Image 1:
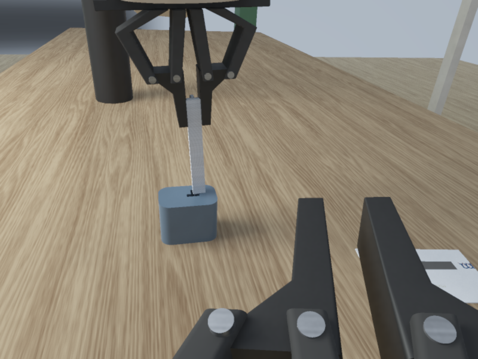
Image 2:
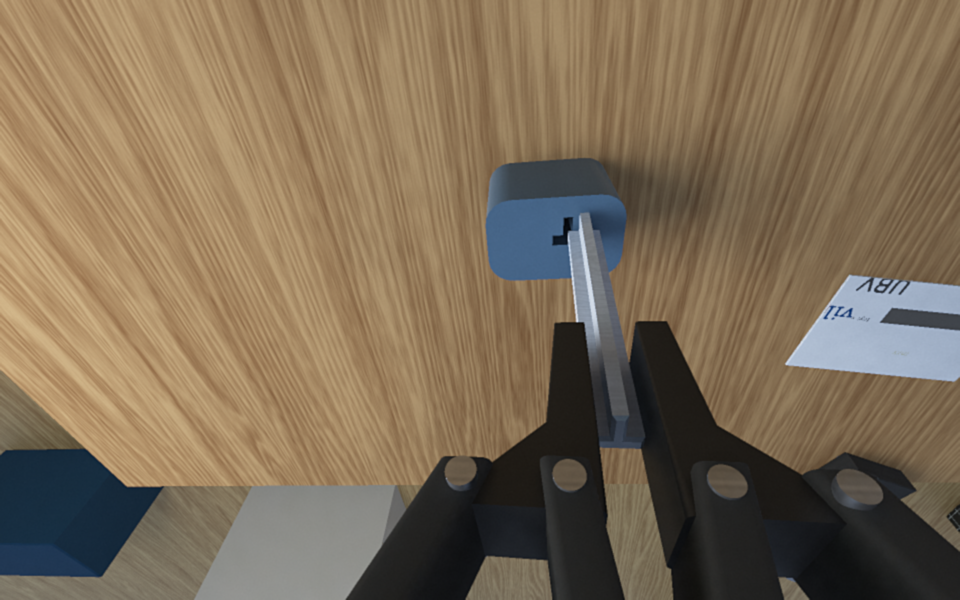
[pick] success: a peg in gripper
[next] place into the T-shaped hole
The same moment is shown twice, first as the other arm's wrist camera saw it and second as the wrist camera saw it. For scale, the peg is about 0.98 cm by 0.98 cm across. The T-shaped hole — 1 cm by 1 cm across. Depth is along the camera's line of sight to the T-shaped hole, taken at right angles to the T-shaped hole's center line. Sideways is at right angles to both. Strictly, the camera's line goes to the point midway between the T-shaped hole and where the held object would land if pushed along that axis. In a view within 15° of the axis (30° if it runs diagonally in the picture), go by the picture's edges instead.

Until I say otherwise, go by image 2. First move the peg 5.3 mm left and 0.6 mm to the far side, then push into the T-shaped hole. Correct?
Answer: No. Tilt the peg's rear end 4° right, pivoting on its tip. Then make that move, and slide it straight in.

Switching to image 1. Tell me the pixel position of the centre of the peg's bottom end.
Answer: (198, 190)

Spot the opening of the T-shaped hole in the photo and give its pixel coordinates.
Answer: (192, 193)

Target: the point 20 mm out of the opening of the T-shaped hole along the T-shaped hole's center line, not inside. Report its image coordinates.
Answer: (192, 170)

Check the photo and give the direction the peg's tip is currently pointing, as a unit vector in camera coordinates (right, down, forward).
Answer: [0.00, 0.85, 0.53]

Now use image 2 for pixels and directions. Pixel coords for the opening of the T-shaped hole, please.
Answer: (567, 231)

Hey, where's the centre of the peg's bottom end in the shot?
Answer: (583, 225)

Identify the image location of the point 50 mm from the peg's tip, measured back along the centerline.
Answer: (601, 332)

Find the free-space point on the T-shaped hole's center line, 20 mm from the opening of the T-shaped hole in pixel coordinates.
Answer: (575, 263)

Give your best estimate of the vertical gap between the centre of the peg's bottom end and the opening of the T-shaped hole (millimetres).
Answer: 0.6 mm

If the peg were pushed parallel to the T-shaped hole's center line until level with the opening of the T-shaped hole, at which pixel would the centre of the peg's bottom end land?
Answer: (583, 224)

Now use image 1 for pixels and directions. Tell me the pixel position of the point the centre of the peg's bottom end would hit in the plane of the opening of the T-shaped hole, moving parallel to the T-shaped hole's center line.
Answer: (198, 191)

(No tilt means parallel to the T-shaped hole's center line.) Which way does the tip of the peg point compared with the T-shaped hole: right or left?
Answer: Right
